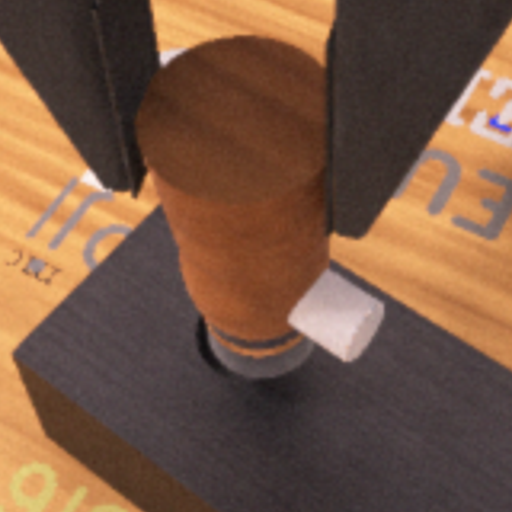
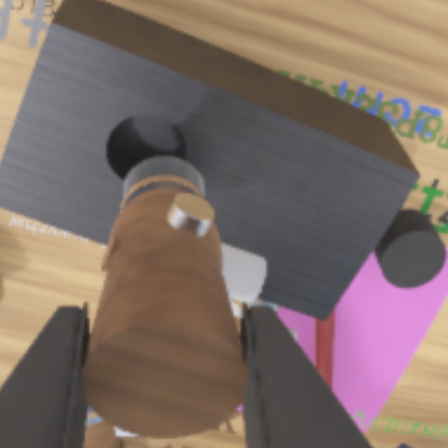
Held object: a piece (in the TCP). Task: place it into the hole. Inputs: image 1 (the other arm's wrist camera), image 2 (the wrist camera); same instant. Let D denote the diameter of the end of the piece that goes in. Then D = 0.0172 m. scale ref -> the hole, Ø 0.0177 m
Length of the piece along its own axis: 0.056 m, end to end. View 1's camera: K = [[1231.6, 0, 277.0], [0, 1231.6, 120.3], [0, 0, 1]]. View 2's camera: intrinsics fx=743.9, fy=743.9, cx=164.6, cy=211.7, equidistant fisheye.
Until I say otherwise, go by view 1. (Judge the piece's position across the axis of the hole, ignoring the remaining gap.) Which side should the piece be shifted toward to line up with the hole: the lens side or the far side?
the far side

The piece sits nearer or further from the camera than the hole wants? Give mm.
Nearer, 5.3 mm.

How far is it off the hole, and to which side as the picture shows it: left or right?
2.2 mm to the right

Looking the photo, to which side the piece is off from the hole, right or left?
Right

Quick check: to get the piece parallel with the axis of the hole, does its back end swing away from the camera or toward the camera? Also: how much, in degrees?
Away, 2°

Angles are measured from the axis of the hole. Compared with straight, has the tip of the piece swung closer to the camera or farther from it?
farther
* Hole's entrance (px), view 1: (249, 332)
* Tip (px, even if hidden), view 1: (263, 329)
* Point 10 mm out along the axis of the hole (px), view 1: (246, 301)
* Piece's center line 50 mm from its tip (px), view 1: (242, 143)
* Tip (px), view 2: (164, 190)
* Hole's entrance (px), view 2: (146, 151)
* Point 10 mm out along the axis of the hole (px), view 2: (145, 172)
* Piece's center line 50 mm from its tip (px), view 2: (165, 358)
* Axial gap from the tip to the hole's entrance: 10.1 mm
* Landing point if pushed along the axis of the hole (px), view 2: (164, 168)
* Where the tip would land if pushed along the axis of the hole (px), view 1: (266, 359)

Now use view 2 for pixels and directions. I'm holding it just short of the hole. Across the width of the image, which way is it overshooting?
To the right.
